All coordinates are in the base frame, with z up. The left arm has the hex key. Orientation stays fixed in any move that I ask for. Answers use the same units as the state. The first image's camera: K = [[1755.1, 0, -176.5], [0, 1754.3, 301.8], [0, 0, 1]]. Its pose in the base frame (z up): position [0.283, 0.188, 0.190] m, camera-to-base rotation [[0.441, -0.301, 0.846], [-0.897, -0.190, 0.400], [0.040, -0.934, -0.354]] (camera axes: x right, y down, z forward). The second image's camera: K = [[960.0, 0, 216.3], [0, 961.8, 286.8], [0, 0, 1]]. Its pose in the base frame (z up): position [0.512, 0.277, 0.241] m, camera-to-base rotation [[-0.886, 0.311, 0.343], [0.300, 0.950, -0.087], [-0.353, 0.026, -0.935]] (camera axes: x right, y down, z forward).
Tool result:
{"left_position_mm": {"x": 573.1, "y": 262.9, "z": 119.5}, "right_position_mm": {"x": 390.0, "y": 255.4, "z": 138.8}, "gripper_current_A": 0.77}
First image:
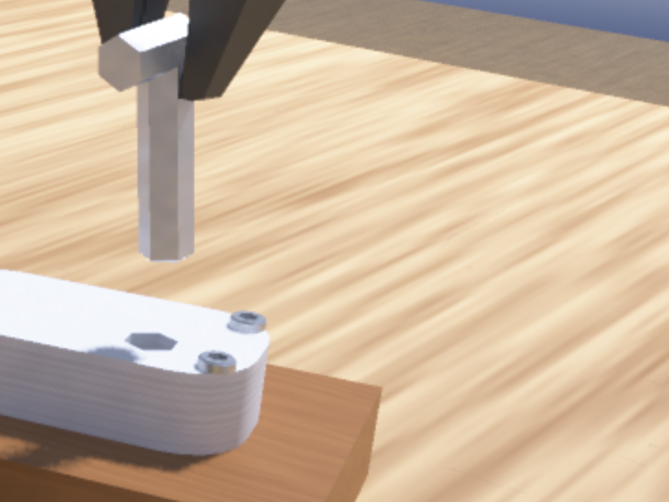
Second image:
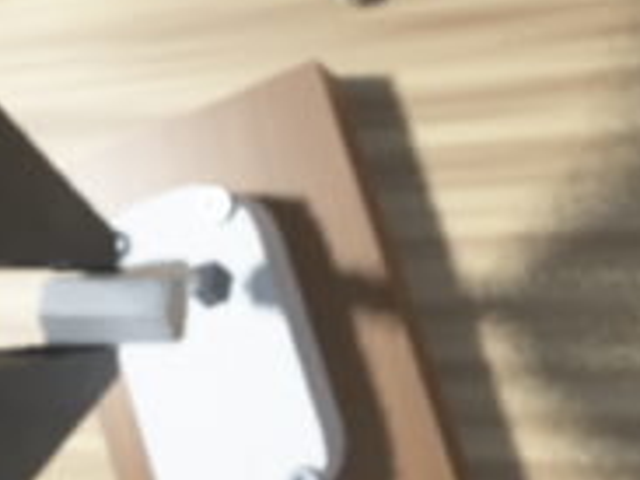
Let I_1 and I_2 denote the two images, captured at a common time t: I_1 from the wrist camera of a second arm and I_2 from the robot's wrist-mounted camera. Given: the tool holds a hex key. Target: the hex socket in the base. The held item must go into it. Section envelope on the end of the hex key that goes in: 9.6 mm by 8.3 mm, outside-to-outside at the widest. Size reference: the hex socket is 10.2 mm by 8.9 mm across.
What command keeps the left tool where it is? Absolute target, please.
{"x": 573.1, "y": 262.9, "z": 119.5}
